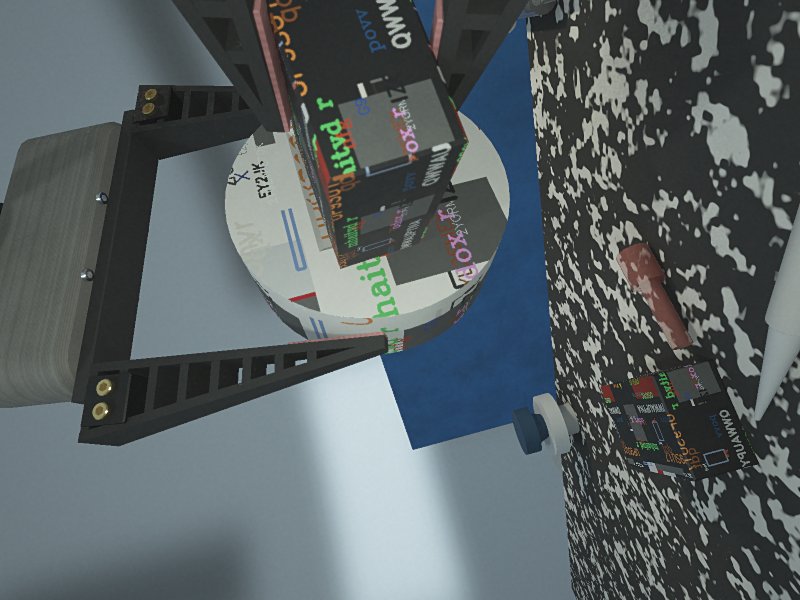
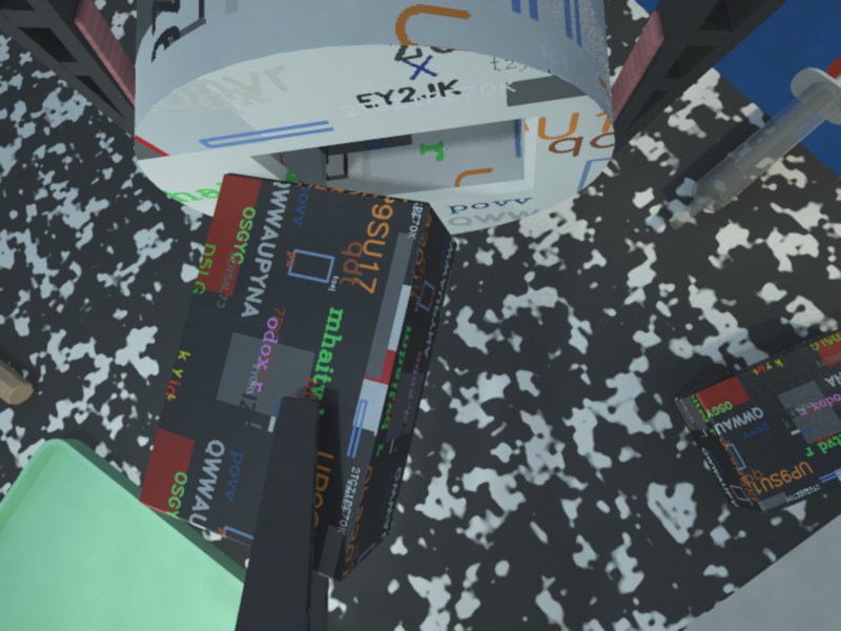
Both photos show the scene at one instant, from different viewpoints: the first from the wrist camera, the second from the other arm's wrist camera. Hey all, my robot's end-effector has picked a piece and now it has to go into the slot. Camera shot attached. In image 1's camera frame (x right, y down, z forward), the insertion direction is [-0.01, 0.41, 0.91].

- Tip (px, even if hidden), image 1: (358, 193)
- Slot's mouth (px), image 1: (352, 174)
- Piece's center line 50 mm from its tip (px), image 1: (359, 111)
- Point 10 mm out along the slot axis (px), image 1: (350, 155)
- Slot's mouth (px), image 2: (407, 174)
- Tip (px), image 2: (348, 208)
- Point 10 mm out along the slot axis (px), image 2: (409, 219)
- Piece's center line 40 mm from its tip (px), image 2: (305, 384)
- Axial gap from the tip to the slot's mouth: 6.4 mm
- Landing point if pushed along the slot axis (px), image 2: (348, 180)
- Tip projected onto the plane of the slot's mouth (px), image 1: (359, 205)
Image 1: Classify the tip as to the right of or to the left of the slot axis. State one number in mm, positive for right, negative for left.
1.5
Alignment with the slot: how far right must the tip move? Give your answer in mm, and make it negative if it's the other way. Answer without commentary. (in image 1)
-1.5
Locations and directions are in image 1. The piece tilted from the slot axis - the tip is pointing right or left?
Left
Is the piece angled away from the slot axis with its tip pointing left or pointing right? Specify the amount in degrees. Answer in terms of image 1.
Left, 2°
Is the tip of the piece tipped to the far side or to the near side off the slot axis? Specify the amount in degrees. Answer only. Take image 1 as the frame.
Far side, 16°
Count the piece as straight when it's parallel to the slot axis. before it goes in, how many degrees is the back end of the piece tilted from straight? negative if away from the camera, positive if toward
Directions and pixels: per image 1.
+16°
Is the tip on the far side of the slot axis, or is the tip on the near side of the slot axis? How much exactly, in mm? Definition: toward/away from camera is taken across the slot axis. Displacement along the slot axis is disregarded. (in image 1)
Near side, 13.3 mm
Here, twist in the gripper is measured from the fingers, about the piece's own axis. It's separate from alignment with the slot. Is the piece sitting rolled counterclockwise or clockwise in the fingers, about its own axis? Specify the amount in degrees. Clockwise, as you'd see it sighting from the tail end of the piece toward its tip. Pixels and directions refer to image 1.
Counterclockwise, 21°
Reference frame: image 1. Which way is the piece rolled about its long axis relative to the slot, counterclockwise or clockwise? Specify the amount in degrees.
Counterclockwise, 3°
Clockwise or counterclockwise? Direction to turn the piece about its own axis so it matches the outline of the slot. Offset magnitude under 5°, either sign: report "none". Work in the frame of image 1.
none
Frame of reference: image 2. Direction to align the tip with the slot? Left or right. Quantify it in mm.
Right, 13.1 mm
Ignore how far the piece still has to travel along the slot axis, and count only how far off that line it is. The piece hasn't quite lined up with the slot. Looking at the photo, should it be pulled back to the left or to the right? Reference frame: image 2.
It should be pulled back to the right.
